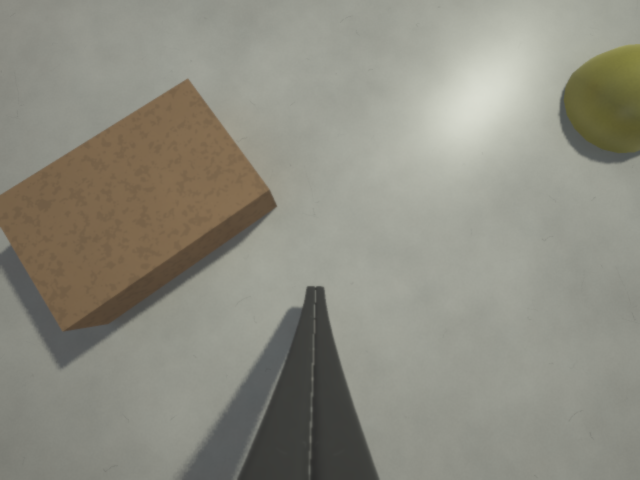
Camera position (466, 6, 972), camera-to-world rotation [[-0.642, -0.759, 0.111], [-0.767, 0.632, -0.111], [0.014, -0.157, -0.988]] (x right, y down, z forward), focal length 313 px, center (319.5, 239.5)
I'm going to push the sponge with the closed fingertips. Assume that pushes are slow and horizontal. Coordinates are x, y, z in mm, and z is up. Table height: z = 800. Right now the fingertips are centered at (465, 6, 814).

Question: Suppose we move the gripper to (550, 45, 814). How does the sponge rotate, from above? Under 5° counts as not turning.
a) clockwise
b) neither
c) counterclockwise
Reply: b

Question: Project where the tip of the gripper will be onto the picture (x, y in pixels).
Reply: (152, 211)

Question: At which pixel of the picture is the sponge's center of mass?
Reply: (146, 205)

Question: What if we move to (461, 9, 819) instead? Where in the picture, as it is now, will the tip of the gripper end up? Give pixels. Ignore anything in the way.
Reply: (316, 300)

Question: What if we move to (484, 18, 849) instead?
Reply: (262, 273)

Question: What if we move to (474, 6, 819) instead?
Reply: (305, 275)
